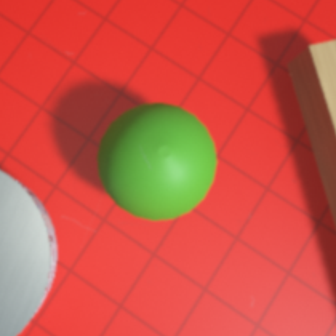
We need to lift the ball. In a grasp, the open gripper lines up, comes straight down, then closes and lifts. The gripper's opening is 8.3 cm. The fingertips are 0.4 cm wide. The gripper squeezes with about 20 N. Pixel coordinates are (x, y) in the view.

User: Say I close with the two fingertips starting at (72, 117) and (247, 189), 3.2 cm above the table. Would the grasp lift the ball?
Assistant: Yes.
